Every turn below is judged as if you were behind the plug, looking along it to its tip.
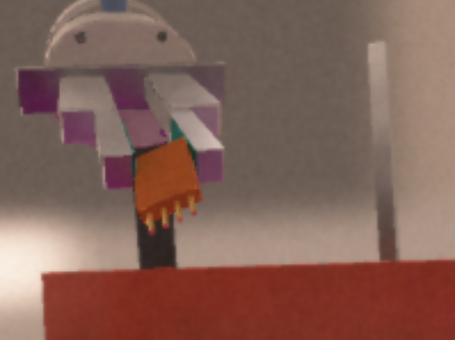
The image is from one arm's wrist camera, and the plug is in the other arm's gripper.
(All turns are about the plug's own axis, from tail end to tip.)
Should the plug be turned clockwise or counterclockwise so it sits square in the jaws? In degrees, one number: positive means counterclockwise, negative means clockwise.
25
